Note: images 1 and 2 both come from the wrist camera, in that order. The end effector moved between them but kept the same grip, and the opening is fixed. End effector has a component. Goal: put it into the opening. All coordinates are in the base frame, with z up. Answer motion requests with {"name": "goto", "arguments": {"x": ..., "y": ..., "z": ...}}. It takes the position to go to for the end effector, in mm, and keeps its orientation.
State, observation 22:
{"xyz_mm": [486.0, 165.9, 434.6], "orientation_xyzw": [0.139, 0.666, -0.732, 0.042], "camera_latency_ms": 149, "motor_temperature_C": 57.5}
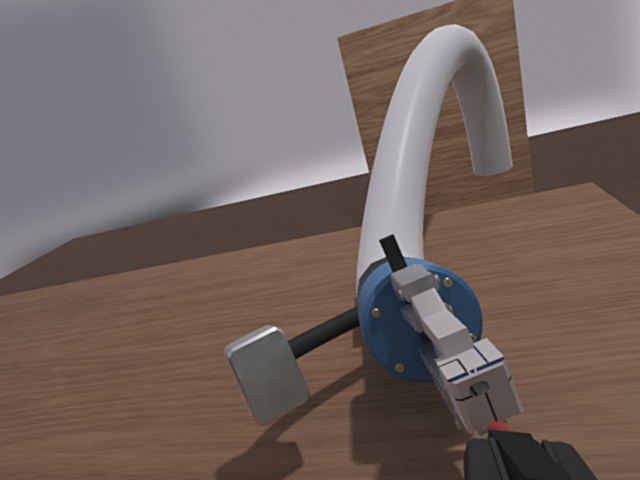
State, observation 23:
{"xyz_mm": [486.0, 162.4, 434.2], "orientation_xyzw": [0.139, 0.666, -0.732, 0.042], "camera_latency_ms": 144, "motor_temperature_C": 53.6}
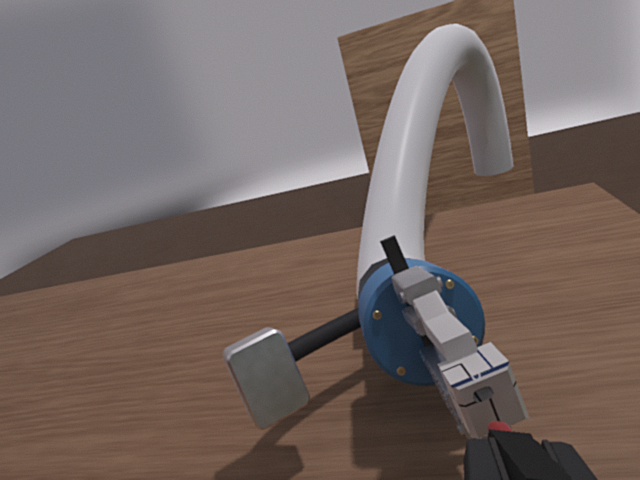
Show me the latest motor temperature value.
53.6 C

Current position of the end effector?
[486.0, 162.4, 434.2]
